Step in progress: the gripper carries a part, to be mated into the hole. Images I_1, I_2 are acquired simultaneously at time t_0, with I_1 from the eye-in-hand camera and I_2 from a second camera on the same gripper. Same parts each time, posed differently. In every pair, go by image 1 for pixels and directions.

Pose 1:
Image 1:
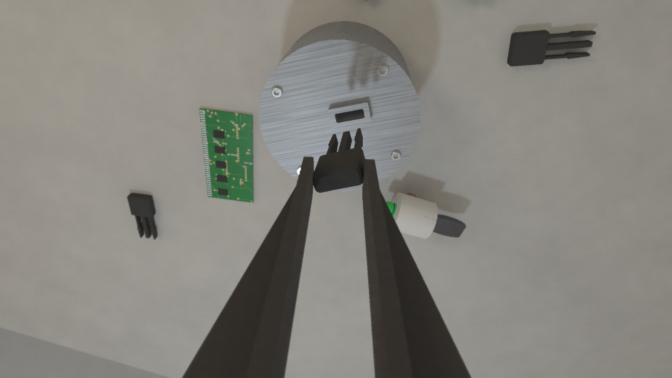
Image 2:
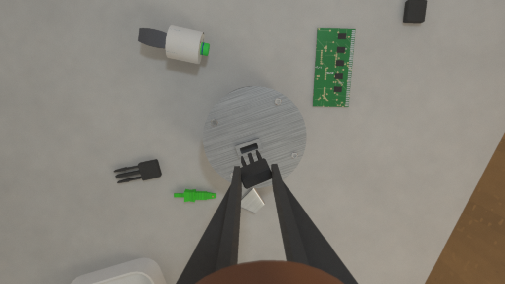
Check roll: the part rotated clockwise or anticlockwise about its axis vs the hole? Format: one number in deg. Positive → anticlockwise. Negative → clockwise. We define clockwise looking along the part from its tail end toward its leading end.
4
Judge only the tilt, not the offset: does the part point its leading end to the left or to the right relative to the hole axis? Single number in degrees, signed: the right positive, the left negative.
3
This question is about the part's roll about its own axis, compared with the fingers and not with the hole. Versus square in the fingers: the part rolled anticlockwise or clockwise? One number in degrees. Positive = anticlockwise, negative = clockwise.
18
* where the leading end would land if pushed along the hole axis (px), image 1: (349, 116)

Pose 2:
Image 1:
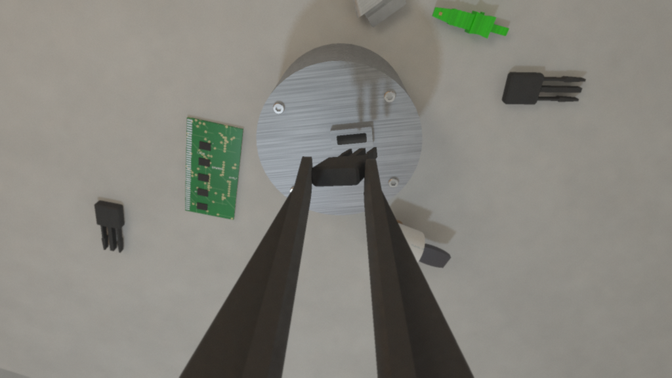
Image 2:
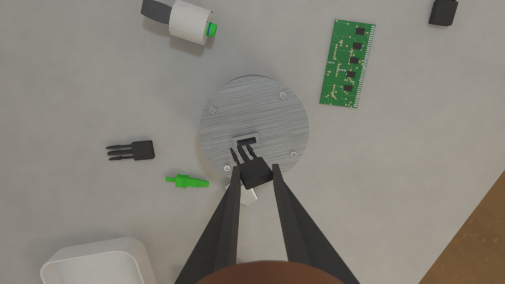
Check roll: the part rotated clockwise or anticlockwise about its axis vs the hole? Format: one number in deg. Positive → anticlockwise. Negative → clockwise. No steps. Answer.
3
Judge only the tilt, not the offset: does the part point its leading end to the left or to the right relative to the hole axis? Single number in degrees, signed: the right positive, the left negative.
15
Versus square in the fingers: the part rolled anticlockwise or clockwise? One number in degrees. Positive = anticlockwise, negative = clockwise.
10
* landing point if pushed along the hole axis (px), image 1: (361, 139)

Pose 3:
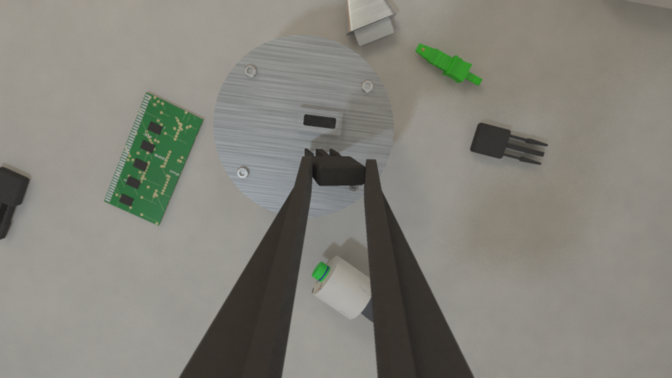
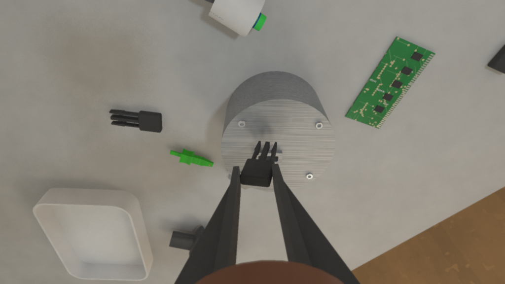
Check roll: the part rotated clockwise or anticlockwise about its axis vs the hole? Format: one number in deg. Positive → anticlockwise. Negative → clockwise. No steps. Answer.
5
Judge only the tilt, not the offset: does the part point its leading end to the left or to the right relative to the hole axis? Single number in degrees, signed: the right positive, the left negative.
-13
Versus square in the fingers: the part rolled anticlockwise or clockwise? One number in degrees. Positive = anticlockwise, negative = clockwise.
0
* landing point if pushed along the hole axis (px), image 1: (318, 153)
